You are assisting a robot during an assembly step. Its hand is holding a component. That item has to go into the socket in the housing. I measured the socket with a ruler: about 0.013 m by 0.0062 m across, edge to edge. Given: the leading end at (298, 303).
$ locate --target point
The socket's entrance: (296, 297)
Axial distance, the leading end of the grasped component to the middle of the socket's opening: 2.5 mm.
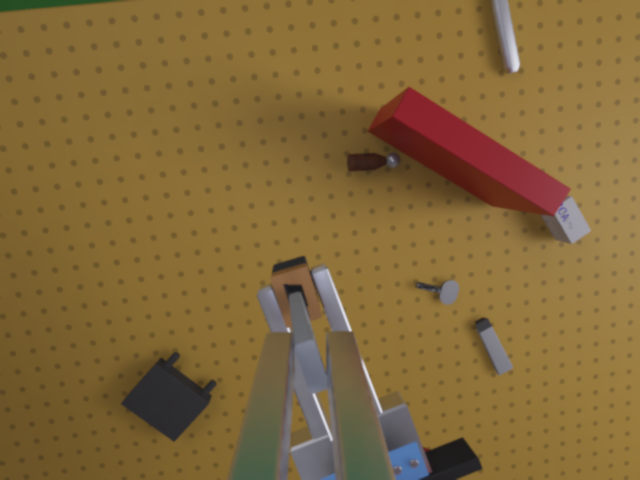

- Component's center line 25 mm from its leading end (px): (303, 325)
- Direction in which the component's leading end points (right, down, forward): [-0.12, -0.15, 0.98]
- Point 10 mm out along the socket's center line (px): (297, 305)
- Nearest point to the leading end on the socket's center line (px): (296, 299)
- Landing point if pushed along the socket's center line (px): (297, 301)
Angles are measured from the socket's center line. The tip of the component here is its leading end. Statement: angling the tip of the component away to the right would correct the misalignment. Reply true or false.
true
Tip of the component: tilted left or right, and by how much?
Left by 3°
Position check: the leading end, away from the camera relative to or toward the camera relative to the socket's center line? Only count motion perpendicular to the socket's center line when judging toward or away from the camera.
Away
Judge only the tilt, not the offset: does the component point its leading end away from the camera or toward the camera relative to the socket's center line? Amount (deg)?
0 deg
